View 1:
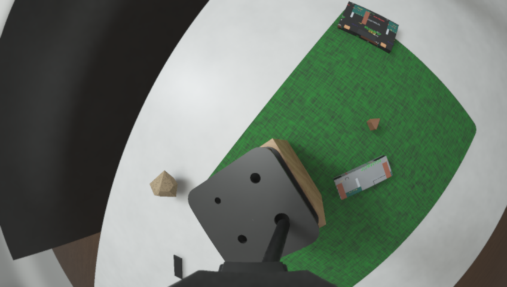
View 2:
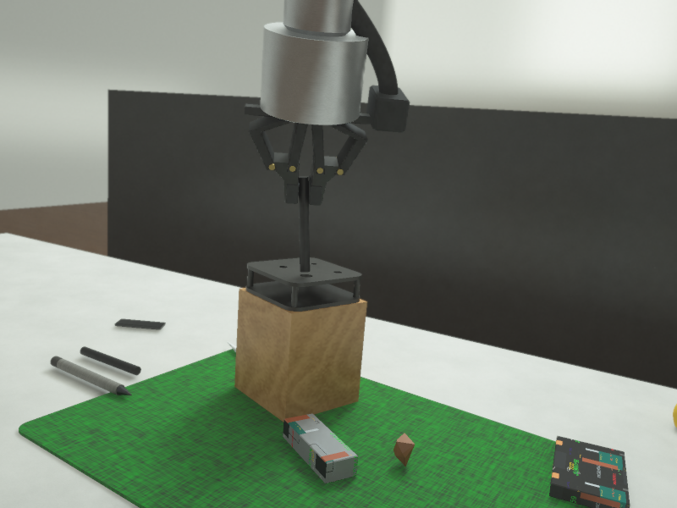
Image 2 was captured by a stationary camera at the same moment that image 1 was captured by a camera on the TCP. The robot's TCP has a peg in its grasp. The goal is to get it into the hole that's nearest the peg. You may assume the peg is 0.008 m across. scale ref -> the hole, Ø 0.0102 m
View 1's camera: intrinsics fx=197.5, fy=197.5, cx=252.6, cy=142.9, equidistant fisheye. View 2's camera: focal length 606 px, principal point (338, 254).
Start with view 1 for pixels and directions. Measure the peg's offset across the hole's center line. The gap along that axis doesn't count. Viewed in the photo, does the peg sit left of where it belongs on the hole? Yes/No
No
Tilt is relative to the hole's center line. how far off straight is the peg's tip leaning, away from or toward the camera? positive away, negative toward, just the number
-4.5°
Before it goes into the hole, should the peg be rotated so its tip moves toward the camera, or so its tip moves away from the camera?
It should be rotated so its tip moves away from the camera.
